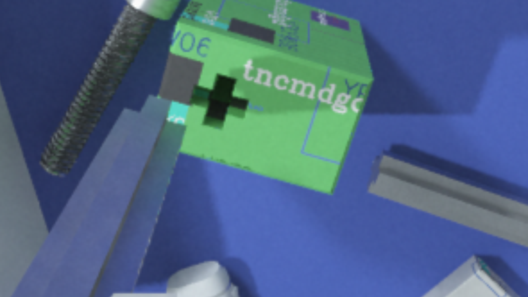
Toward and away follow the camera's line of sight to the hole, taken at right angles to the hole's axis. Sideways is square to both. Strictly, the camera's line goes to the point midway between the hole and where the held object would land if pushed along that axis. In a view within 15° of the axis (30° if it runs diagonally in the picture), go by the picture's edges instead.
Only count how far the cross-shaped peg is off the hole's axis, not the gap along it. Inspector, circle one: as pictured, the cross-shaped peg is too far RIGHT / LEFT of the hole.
Left
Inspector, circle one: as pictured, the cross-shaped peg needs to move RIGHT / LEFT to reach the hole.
Right
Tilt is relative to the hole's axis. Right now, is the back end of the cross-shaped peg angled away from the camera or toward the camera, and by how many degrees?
Toward the camera, 3.1 degrees
